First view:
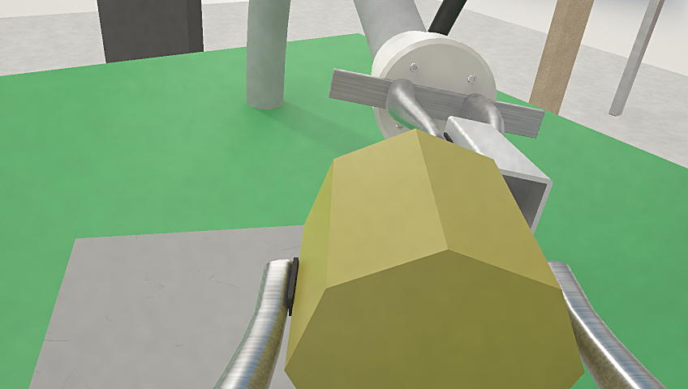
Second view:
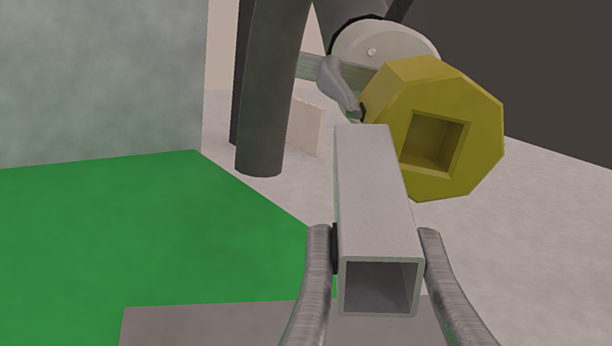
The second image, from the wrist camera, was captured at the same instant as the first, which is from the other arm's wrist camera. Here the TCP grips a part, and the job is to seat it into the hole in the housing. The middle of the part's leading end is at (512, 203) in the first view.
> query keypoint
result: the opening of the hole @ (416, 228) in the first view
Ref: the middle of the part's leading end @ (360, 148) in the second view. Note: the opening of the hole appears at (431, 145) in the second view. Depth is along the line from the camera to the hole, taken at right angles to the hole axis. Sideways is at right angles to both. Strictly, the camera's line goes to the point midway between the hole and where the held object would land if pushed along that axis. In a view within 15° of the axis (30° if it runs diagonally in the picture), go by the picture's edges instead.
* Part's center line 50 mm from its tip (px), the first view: (476, 157)
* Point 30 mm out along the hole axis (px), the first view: (406, 177)
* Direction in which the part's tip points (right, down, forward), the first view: [-0.01, 0.35, -0.94]
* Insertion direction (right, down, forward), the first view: [-0.01, 0.50, -0.87]
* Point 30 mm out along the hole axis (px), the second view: (452, 171)
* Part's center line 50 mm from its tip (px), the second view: (371, 230)
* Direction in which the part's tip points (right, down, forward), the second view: [0.03, -0.51, 0.86]
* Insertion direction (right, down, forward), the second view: [0.00, -0.37, 0.93]
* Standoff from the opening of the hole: 18 mm
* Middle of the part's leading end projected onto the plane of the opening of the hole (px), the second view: (355, 134)
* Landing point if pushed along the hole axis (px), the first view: (528, 235)
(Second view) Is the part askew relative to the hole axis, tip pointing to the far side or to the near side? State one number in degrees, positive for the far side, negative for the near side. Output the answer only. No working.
-7.0
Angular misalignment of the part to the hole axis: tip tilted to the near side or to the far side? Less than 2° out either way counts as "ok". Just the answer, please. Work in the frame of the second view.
Near side
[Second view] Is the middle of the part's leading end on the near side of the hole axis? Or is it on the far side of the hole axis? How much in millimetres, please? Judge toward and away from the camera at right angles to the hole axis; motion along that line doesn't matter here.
Near side, 20 mm
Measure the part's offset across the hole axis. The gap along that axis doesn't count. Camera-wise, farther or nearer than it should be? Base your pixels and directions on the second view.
Nearer
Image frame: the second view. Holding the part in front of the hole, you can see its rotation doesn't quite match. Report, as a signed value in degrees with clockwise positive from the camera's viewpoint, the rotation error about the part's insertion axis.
-12.2 degrees
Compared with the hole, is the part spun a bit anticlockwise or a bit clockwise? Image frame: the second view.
anticlockwise
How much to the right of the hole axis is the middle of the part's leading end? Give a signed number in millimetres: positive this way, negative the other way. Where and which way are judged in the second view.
-25
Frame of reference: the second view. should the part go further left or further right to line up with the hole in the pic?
further right
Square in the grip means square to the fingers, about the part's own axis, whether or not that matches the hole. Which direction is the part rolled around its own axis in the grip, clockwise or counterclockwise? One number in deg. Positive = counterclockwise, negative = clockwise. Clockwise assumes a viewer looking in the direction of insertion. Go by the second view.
1.0
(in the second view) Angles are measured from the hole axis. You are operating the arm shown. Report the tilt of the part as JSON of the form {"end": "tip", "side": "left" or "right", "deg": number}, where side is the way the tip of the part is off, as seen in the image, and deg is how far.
{"end": "tip", "side": "right", "deg": 6.2}
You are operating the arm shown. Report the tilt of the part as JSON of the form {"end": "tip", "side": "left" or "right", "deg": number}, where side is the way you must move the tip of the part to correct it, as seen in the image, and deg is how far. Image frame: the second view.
{"end": "tip", "side": "left", "deg": 6.2}
